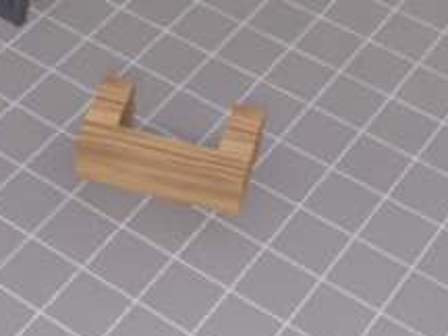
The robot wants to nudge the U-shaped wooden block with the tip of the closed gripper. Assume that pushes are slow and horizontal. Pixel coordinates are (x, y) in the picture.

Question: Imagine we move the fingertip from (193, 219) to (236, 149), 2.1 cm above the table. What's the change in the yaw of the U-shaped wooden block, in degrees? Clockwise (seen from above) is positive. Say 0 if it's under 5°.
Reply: -28
